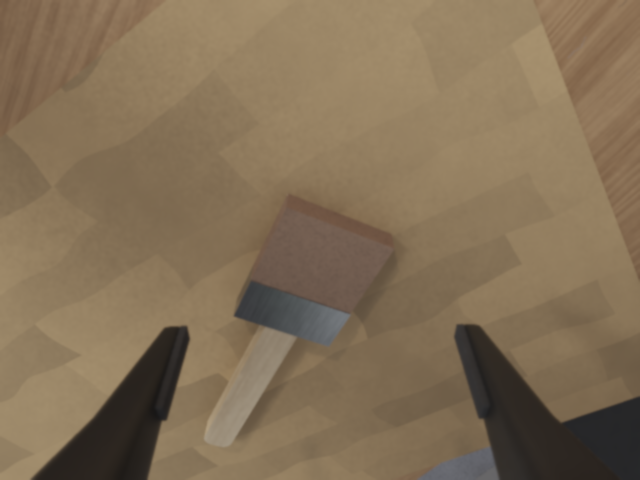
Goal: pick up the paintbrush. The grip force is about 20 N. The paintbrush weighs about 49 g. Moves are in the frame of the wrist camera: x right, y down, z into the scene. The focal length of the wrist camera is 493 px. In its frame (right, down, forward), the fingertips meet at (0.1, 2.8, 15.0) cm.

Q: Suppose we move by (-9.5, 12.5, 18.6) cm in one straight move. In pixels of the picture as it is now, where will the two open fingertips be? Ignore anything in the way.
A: (122, 464) and (241, 463)

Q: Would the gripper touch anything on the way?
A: No.
